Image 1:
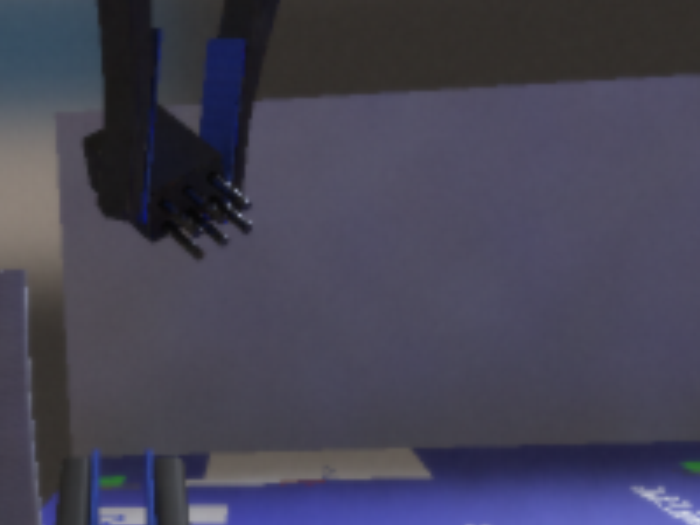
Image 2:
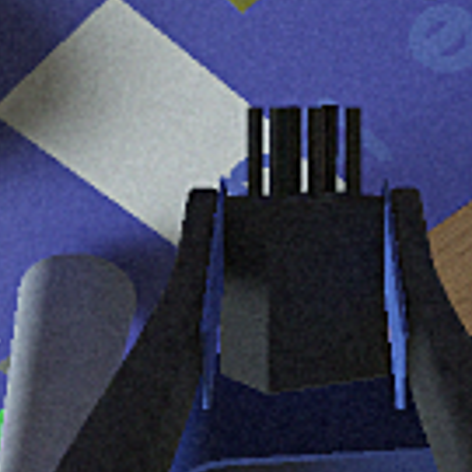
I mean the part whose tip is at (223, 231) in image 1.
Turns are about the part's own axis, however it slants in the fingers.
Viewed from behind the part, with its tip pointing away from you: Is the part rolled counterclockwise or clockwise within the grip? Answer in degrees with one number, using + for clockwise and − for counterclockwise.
+31

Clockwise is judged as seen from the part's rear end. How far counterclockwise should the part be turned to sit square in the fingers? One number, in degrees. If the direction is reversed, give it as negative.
+31
